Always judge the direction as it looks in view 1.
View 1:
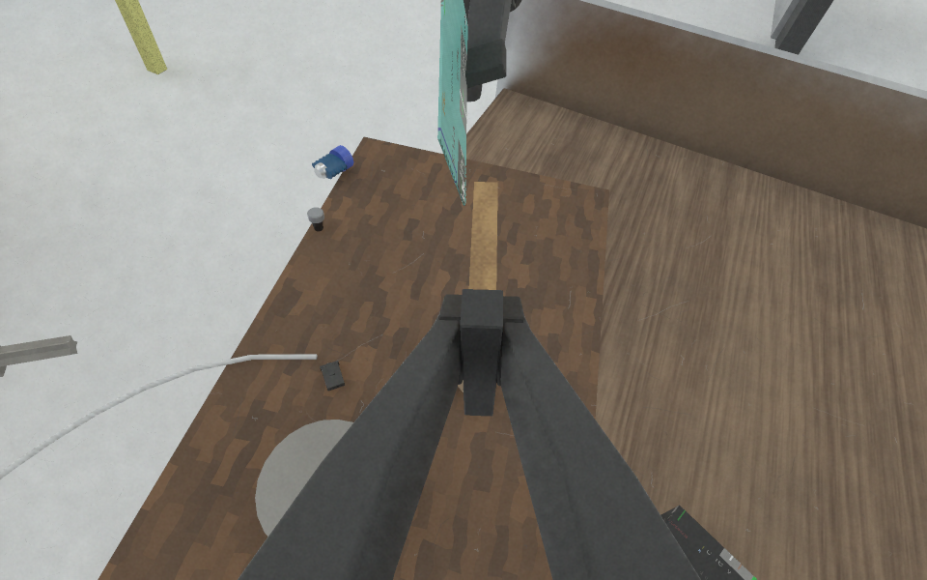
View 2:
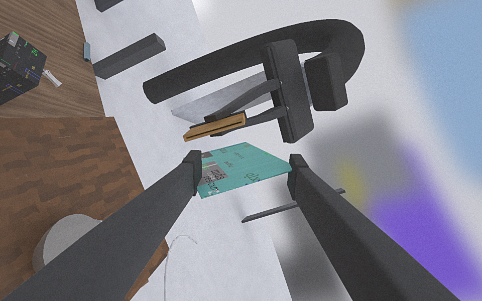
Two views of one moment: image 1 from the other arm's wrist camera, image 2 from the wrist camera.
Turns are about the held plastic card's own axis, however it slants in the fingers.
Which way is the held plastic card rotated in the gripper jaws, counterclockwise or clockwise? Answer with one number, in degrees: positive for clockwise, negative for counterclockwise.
+12.8
